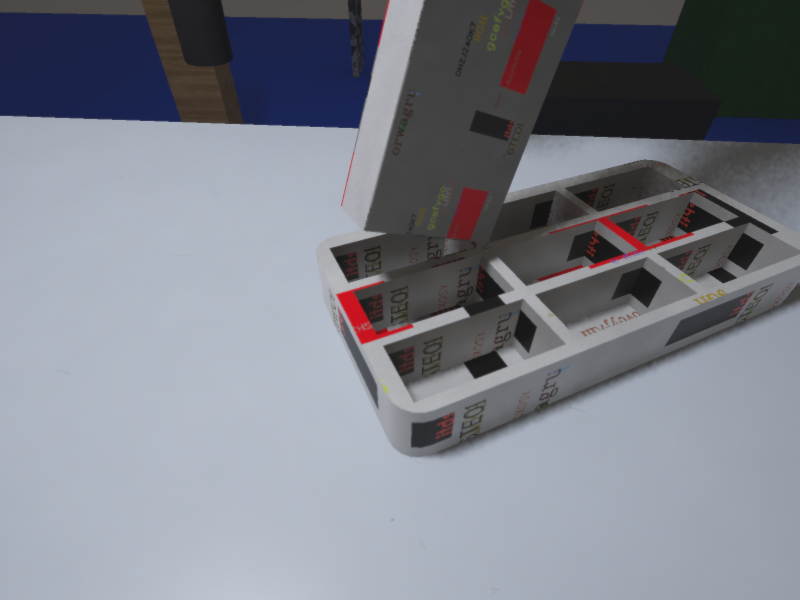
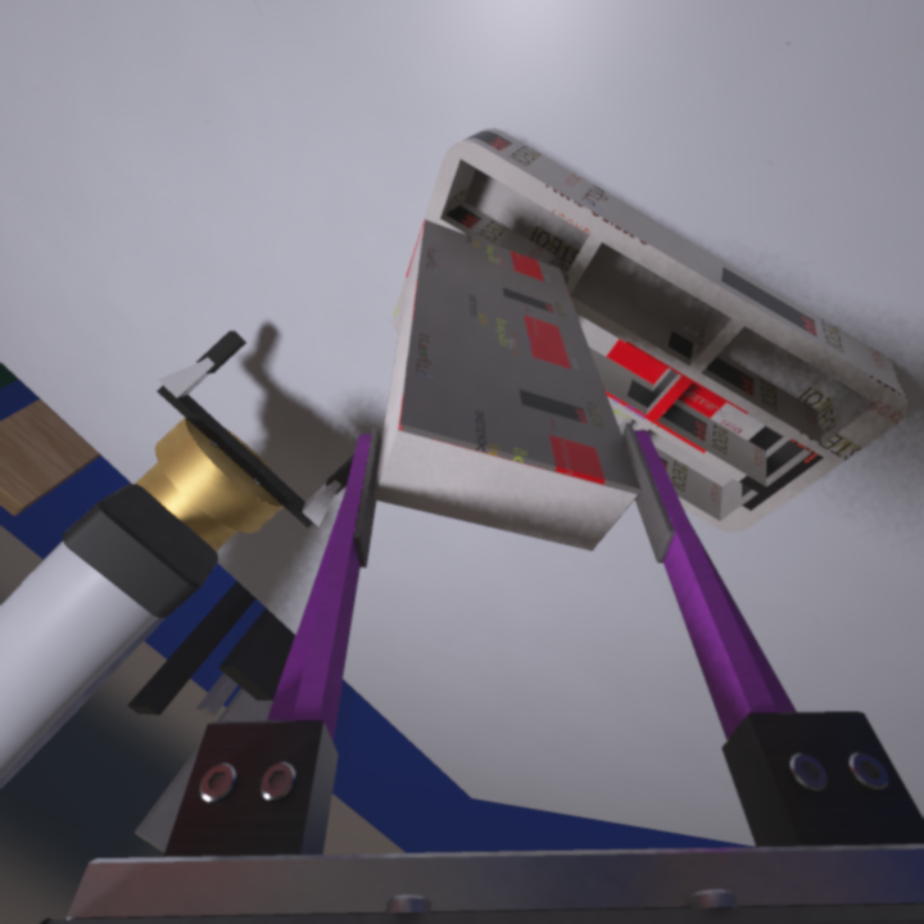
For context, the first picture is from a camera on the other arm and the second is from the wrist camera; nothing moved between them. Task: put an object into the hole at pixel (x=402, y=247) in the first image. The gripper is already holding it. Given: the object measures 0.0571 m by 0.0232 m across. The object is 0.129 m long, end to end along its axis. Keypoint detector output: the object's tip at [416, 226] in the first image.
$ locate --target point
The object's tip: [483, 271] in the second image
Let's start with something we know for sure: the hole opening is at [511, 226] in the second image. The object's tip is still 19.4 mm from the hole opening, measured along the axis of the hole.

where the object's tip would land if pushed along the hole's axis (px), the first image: [415, 264]
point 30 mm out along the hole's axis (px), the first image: [402, 187]
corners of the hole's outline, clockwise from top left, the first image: [329, 248], [447, 217], [474, 247], [348, 283]

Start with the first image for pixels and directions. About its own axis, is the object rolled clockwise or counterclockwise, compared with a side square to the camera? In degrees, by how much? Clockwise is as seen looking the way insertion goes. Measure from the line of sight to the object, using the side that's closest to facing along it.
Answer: 36 degrees counterclockwise
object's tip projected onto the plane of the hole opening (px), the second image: [499, 255]
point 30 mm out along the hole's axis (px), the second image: [486, 250]
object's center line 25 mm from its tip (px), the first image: [436, 164]

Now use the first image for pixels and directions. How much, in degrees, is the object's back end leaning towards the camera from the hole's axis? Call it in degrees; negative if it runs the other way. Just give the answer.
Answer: -17

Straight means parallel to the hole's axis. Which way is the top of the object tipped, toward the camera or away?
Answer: away
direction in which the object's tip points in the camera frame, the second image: [-0.01, -0.67, 0.75]

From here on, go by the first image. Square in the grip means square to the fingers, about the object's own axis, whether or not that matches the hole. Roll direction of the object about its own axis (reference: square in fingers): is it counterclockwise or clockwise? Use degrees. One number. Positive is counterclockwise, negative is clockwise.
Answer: -21

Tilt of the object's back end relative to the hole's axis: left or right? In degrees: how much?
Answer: 16 degrees right

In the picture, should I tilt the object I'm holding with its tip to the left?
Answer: No
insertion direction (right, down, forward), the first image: [0.00, 0.73, 0.69]
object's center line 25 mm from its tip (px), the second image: [486, 298]

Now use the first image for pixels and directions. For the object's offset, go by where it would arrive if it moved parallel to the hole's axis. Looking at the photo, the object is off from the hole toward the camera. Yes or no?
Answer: Yes

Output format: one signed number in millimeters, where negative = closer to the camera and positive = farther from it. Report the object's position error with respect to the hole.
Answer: -11.9
